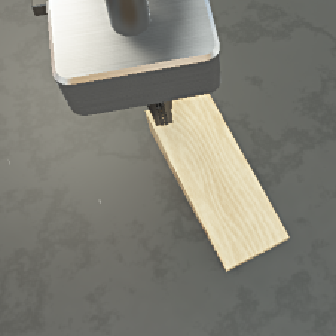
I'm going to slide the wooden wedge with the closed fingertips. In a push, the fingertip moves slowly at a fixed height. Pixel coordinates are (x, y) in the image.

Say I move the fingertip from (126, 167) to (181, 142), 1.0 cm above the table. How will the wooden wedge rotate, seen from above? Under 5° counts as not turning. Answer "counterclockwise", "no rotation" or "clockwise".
clockwise
